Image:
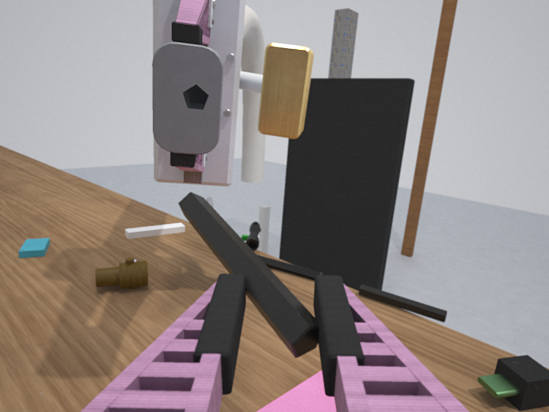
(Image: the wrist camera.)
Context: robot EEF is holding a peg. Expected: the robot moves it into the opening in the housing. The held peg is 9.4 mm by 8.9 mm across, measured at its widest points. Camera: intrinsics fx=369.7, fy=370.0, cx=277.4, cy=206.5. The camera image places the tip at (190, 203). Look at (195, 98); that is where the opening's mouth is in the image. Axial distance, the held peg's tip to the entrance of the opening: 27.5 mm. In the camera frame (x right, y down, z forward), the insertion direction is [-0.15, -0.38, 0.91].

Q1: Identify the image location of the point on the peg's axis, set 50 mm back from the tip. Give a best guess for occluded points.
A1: (263, 288)
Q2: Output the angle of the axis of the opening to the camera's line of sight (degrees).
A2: 7°
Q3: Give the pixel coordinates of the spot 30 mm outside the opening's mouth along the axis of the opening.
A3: (190, 108)
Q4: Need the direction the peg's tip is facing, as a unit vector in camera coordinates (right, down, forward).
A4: [-0.54, -0.45, 0.71]
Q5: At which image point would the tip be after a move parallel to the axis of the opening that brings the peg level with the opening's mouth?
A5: (195, 179)
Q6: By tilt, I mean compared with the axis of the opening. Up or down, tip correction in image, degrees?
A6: Down 8°
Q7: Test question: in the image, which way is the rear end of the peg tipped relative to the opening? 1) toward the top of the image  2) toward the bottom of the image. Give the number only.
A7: 2
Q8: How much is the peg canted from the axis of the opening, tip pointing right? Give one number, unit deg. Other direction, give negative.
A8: -25
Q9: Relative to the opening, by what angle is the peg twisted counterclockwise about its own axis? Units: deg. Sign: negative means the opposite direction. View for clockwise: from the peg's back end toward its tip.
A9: 6
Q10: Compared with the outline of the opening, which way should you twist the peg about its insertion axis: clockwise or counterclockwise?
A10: Twist it clockwise.
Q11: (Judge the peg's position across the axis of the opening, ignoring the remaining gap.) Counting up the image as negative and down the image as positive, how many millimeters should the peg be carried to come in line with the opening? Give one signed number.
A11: -33 mm
